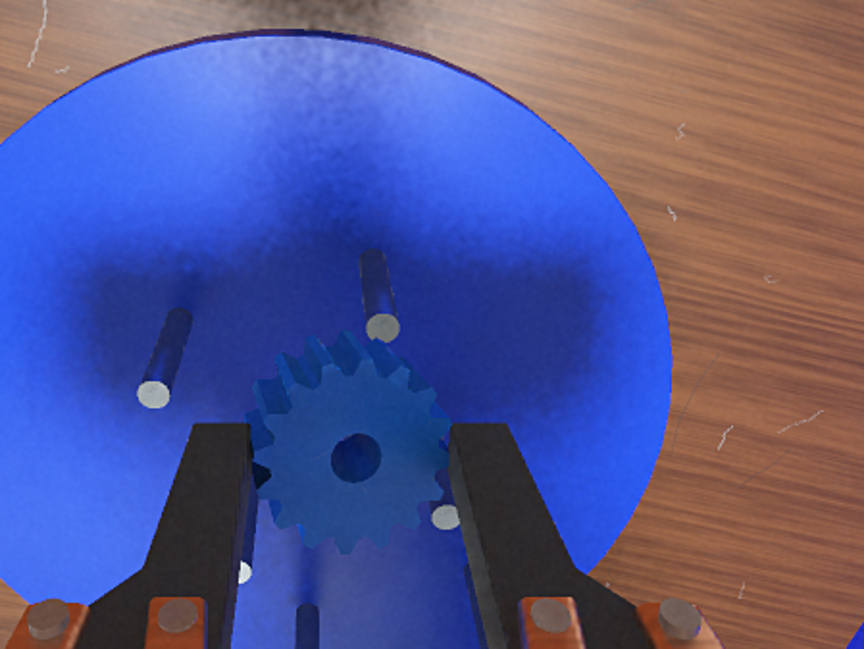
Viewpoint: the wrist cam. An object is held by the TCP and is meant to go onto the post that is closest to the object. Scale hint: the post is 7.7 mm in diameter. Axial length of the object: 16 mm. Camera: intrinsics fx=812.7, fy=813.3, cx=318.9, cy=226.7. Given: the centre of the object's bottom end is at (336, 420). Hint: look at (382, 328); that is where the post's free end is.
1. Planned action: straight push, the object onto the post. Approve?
No. Tilt the object's tail end 12° left and 11° to the far side, pivoting on its leading end. Shift the object 0.0112 m right and 0.0038 m to the far side. Then guide it straight on.

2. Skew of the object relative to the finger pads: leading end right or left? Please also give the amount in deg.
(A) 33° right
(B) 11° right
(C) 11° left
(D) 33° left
C
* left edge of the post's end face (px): (366, 329)
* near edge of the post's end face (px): (381, 313)
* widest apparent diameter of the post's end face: 33 px
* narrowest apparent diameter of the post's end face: 29 px
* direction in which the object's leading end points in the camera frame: [-0.19, -0.16, 0.97]
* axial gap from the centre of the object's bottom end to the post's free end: 0.0402 m
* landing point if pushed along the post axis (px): (332, 318)
